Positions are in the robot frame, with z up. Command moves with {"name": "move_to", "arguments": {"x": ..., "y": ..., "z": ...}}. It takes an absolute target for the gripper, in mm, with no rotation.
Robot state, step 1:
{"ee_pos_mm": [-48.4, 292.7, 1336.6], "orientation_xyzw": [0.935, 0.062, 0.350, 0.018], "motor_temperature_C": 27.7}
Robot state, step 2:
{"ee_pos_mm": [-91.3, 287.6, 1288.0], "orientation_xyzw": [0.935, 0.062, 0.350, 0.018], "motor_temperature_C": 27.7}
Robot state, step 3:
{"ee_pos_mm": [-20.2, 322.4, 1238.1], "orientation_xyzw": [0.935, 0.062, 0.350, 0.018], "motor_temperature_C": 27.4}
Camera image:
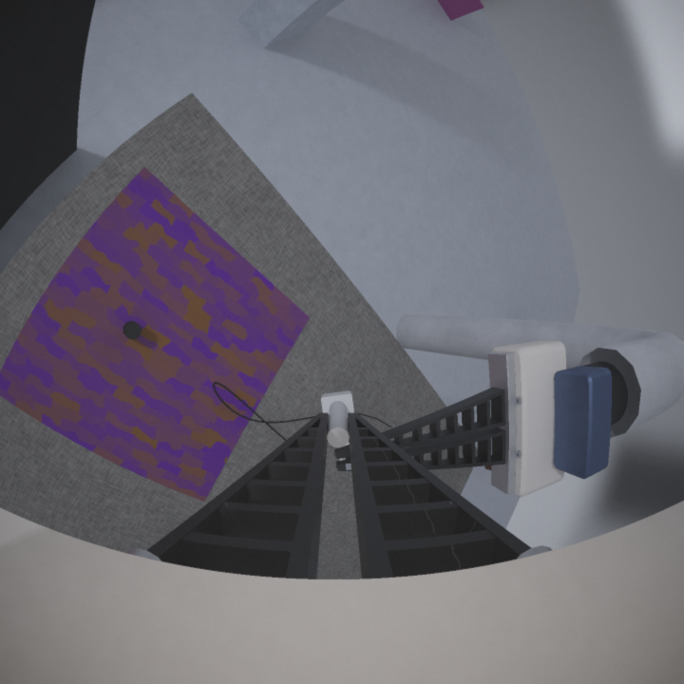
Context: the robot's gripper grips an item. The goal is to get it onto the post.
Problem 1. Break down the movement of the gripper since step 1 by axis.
[28.2, 29.7, -98.5]
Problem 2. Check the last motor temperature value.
27.4 C
